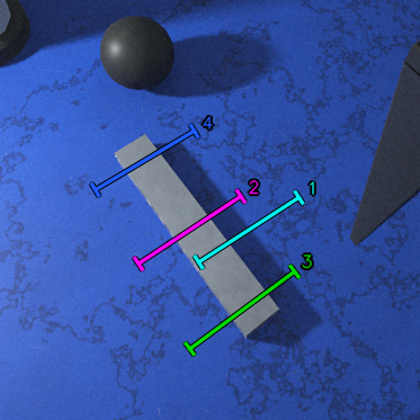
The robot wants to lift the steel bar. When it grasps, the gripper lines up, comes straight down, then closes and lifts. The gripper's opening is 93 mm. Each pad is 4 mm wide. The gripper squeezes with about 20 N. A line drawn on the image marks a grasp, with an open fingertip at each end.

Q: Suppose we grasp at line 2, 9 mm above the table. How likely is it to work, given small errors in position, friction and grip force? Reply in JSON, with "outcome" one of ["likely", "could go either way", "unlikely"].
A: {"outcome": "likely"}
